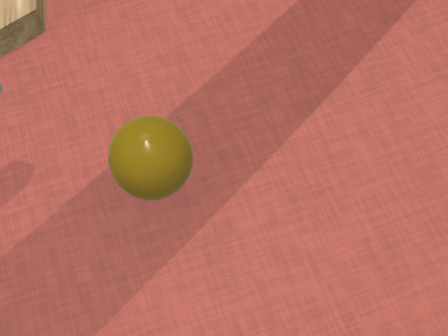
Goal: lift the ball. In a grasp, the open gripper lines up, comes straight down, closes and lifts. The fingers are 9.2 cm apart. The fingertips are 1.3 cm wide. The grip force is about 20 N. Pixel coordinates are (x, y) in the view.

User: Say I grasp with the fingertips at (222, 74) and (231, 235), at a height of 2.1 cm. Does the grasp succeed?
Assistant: No
